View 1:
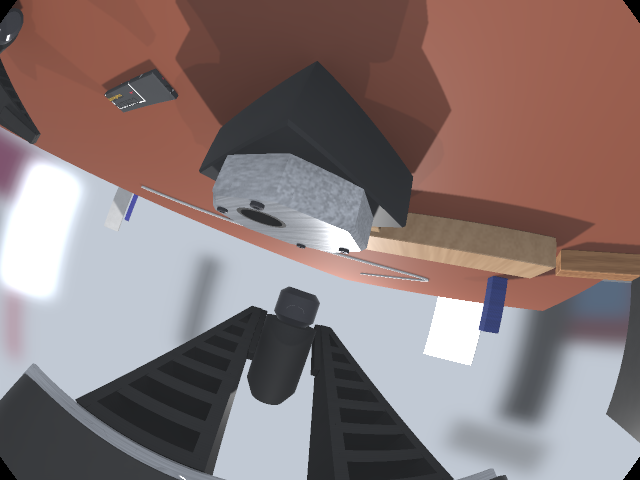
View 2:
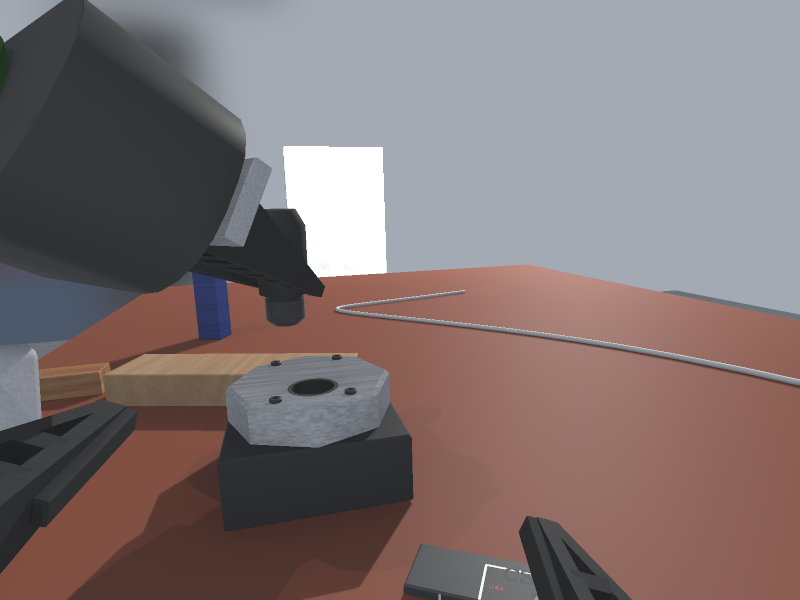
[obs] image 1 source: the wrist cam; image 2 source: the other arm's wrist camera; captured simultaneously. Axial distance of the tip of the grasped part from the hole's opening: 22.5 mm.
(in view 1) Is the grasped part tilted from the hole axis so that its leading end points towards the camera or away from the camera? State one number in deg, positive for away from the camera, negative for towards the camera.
+2
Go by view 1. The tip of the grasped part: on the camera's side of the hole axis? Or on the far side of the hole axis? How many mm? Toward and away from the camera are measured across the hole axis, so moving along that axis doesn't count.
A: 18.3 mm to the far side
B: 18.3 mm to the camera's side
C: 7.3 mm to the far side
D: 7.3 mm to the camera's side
C
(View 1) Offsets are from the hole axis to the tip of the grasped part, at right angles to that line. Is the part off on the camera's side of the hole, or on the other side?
the other side
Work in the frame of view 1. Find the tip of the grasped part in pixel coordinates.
(302, 291)
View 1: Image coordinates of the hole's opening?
(261, 218)
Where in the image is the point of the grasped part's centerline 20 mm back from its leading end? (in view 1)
(287, 336)
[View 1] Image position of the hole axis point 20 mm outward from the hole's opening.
(245, 267)
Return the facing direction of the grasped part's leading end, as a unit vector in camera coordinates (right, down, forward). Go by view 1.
[0.31, -0.92, 0.23]
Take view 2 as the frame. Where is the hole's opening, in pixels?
(313, 386)
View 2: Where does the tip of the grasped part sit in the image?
(286, 322)
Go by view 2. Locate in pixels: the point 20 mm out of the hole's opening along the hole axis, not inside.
(310, 339)
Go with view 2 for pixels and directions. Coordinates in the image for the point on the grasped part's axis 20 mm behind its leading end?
(283, 278)
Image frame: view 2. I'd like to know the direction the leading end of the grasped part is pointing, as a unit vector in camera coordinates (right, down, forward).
[0.01, 0.97, 0.24]
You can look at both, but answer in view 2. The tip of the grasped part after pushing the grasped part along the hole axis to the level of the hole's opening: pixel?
(289, 371)
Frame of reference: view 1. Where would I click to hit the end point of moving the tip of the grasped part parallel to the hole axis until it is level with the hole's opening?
(317, 239)
